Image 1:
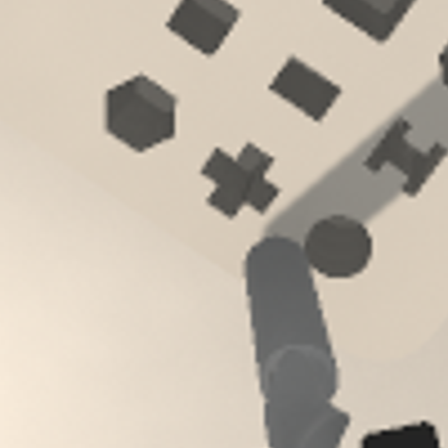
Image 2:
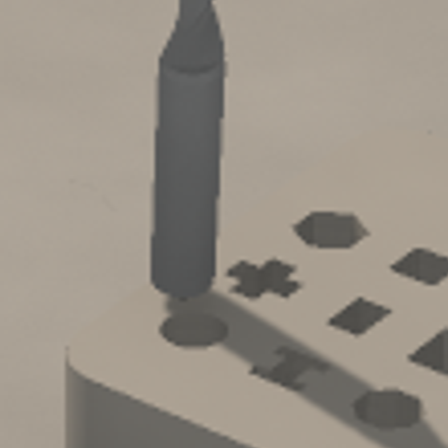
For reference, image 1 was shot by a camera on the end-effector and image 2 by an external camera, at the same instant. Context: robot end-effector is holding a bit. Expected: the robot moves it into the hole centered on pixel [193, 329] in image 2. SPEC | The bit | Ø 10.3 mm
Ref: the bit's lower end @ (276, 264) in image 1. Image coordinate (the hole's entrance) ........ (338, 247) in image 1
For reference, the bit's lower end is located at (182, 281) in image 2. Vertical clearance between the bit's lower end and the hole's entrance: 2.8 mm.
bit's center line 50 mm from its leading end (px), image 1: (303, 399)
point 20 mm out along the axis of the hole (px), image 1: (331, 294)
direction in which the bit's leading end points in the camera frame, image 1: [-0.06, -0.29, 0.96]
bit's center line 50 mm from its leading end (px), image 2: (193, 33)
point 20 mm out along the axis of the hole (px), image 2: (196, 220)
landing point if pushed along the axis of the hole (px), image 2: (181, 296)
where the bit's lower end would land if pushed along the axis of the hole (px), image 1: (277, 258)
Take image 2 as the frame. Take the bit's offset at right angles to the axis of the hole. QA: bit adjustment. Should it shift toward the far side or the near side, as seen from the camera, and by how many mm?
Near side, 9.8 mm
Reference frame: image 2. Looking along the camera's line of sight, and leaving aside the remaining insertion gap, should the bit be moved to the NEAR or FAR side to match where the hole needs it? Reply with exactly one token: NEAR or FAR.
NEAR
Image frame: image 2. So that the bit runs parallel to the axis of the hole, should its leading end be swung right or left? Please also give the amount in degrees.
right, 1°
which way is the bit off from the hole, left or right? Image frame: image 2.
left
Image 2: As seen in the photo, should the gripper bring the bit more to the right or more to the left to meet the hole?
It should bring it more to the right.
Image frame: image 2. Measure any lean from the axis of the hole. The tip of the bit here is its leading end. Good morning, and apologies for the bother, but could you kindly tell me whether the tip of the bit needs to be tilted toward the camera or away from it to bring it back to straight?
Toward
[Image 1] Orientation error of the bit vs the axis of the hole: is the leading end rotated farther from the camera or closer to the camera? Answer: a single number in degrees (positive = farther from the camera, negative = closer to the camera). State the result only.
3
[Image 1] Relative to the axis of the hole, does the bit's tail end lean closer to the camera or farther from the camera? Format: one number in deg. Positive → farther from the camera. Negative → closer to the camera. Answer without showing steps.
-3
